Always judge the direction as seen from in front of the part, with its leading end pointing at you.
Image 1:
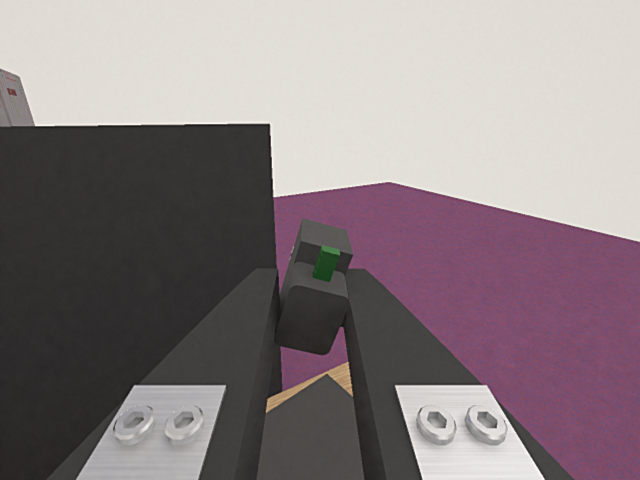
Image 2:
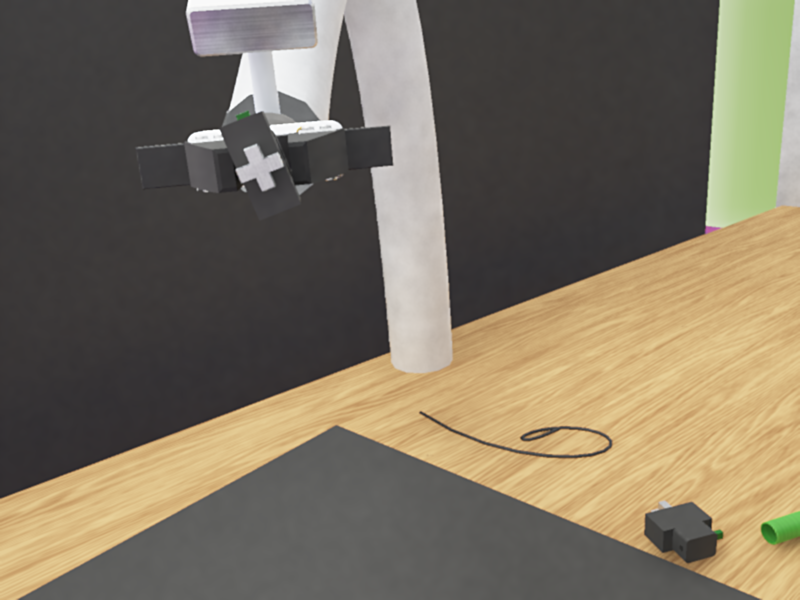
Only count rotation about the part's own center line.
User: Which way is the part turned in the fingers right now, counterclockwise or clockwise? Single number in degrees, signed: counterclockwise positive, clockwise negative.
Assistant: 16.3

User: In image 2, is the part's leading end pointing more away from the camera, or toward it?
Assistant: toward
